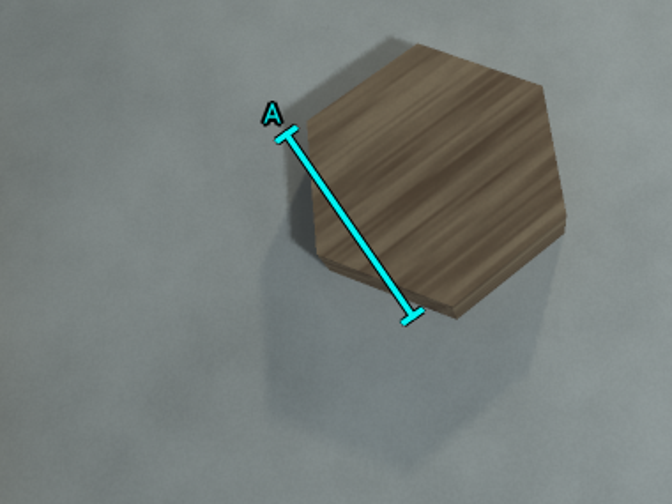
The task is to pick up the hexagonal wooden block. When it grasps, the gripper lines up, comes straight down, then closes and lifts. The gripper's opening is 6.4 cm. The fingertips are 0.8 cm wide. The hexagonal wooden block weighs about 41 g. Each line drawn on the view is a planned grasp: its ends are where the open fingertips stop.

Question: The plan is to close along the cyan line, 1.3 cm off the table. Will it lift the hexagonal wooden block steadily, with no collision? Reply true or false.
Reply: false
